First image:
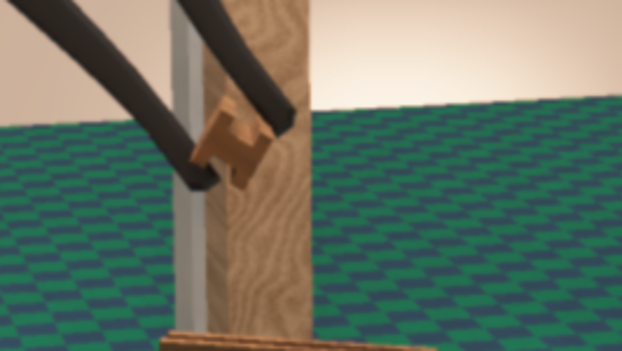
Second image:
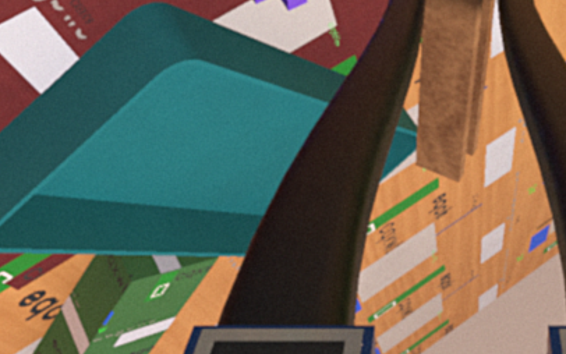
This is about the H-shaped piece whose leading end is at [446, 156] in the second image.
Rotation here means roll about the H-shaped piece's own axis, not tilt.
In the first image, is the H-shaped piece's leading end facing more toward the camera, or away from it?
toward
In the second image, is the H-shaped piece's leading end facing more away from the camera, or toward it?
away
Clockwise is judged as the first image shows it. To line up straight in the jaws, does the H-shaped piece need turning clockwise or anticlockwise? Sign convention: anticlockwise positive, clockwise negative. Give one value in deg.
-23
